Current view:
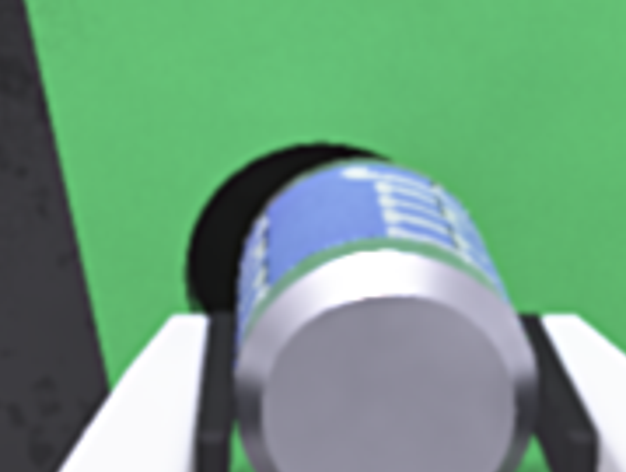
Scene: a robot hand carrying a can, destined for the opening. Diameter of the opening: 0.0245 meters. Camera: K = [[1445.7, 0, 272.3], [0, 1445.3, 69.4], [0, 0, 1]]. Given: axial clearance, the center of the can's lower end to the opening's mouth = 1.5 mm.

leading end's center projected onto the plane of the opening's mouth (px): (361, 264)
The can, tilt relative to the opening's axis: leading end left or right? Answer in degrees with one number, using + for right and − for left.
0
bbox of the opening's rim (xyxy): [184, 142, 457, 402]
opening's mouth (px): (320, 274)
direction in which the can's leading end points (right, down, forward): [0.00, -0.19, 0.98]
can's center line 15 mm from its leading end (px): (373, 333)
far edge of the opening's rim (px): (338, 401)
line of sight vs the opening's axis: 19°
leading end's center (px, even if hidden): (362, 270)
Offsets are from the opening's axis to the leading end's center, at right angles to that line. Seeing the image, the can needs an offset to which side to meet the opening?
The left
